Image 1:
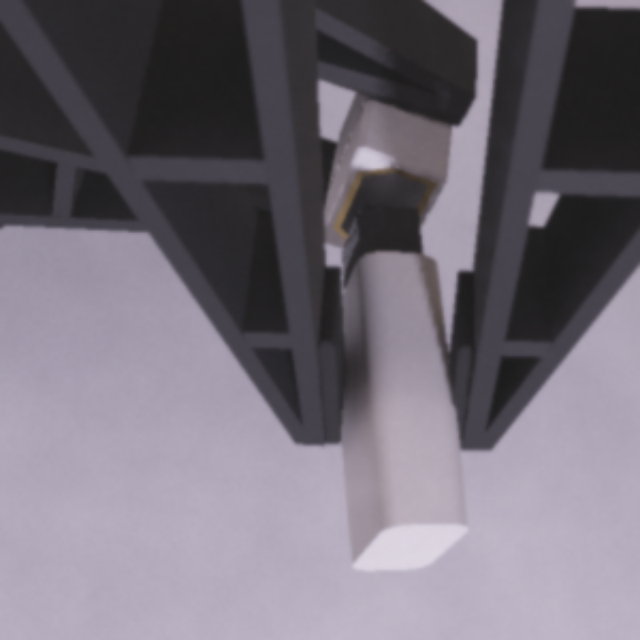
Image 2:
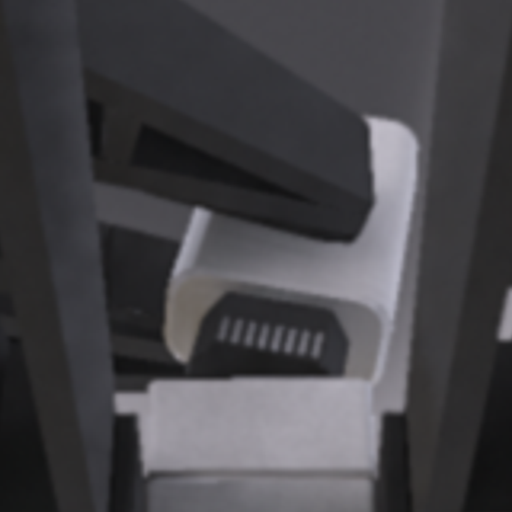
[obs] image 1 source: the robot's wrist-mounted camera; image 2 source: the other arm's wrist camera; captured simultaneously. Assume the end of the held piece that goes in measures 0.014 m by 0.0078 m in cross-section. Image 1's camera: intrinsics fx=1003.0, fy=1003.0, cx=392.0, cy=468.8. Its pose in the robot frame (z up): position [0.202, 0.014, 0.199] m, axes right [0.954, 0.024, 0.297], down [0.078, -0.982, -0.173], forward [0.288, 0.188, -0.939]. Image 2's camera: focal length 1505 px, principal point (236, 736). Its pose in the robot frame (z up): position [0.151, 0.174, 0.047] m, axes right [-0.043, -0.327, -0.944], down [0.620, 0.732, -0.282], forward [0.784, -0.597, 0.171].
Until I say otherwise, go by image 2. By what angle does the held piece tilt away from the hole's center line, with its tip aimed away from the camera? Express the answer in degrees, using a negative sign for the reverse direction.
-15
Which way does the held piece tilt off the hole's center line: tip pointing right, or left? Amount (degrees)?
Left, 8 degrees
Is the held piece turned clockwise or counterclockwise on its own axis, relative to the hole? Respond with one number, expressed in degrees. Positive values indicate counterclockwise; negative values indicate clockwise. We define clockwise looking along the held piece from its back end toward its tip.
5
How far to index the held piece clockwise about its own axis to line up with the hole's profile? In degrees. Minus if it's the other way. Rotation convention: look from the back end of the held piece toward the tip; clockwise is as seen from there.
5
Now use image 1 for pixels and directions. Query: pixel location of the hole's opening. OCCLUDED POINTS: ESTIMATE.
(380, 212)
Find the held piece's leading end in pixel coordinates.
(376, 234)
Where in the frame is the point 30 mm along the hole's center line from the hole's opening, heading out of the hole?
(354, 386)
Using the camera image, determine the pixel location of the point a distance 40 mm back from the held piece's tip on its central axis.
(404, 517)
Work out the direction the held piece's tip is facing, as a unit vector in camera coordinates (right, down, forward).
[-0.09, -0.94, 0.33]
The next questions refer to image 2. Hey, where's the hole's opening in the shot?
(259, 425)
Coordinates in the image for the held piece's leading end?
(261, 389)
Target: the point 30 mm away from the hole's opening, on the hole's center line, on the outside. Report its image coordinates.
(259, 182)
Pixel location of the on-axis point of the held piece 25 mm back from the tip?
(298, 246)
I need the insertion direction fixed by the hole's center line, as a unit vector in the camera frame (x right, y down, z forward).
[-0.01, 0.88, -0.47]
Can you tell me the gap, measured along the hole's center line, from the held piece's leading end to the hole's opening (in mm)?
4.1 mm
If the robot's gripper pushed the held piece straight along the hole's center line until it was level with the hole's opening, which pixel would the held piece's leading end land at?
(262, 425)
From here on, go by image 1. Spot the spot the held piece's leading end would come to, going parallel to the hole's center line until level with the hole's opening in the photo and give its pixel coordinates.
(379, 213)
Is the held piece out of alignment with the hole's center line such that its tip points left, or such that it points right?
Left
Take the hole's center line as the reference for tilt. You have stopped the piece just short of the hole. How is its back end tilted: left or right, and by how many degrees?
Right, 12°
